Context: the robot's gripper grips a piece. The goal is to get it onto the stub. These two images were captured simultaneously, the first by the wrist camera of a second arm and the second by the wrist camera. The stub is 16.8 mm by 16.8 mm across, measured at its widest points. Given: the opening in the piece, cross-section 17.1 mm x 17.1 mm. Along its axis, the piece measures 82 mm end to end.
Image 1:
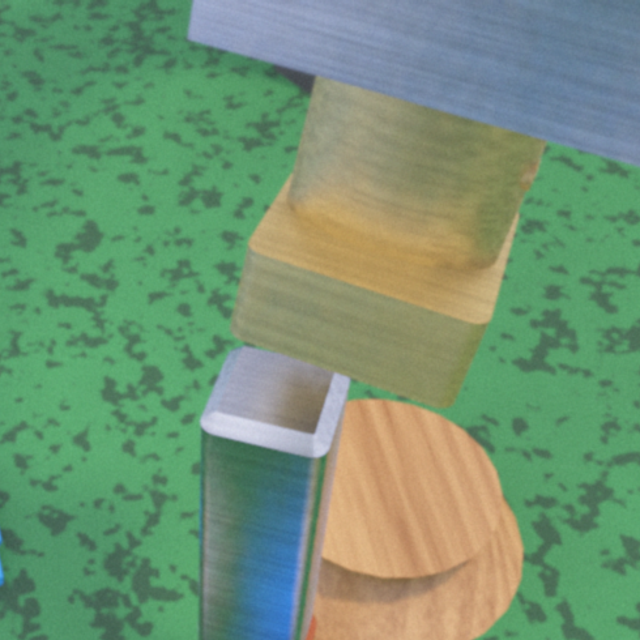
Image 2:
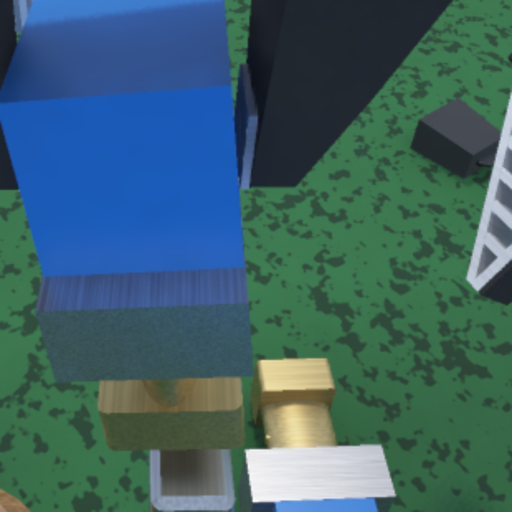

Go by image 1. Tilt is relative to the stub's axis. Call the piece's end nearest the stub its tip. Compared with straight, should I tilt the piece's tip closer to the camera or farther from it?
Farther from the camera.
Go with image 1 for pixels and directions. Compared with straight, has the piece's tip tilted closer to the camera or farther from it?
Closer to the camera.
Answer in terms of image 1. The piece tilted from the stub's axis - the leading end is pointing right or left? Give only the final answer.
left
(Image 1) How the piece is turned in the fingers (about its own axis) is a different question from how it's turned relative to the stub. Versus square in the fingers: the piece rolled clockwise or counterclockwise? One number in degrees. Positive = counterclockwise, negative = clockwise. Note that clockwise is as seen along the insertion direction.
-4
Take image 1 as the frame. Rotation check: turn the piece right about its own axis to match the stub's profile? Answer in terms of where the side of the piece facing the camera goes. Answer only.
yes
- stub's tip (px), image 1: (277, 388)
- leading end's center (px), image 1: (362, 311)
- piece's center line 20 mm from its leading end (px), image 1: (409, 165)
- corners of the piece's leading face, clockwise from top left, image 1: (289, 227), (486, 289), (450, 414), (224, 336)
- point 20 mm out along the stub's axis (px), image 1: (287, 269)
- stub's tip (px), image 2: (191, 463)
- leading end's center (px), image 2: (176, 390)
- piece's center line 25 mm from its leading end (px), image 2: (162, 306)
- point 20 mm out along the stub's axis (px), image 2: (195, 414)
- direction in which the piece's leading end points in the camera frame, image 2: [0.13, 0.82, 0.56]
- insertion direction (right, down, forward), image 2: [0.01, 0.75, 0.66]
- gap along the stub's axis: 13 mm
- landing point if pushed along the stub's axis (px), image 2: (174, 422)
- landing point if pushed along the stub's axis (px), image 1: (350, 387)
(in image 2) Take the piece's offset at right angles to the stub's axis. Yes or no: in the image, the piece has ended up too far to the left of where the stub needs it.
Yes
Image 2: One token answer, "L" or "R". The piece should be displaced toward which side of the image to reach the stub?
R
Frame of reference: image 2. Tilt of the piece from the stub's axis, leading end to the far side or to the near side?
near side
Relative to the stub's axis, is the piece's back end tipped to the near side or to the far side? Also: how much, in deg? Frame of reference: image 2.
far side, 6 deg
